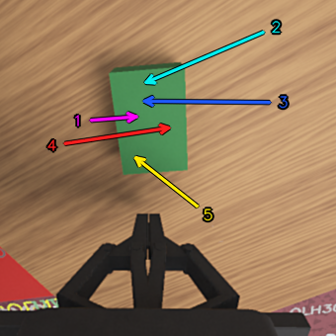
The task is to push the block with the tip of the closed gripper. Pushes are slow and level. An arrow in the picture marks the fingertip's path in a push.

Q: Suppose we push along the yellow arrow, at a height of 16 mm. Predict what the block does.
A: It slides, and turns clockwise by about 15° (seen from above).

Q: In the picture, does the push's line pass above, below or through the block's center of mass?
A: Below it

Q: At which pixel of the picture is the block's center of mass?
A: (151, 119)

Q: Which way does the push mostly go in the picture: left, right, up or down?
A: left
